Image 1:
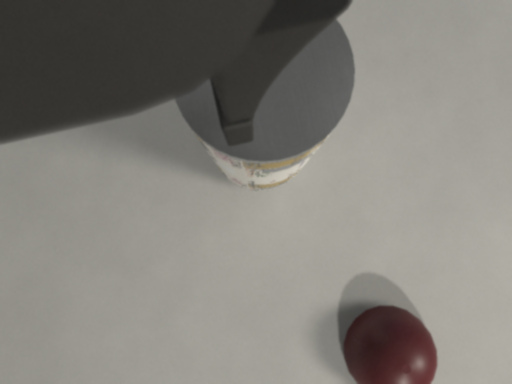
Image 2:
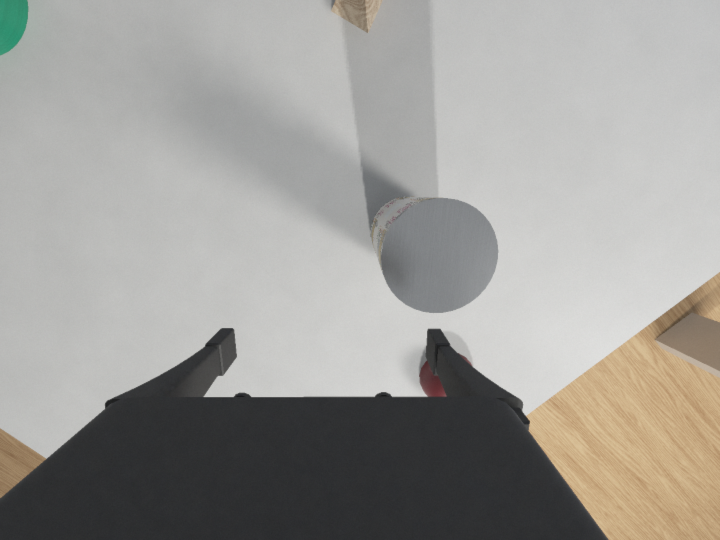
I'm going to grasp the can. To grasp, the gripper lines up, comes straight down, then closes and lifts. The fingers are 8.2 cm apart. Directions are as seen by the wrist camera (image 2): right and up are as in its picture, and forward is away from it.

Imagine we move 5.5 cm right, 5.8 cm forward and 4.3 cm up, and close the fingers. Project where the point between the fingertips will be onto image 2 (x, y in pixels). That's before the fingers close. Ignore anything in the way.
[428, 252]

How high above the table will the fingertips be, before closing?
10.2 cm

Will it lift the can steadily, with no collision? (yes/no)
yes

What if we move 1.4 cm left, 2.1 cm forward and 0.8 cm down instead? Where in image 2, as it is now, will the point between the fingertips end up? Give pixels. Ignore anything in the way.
[308, 347]

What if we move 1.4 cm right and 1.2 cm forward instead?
[363, 337]

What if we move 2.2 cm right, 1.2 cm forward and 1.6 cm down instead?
[380, 370]

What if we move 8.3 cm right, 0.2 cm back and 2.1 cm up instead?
[526, 294]
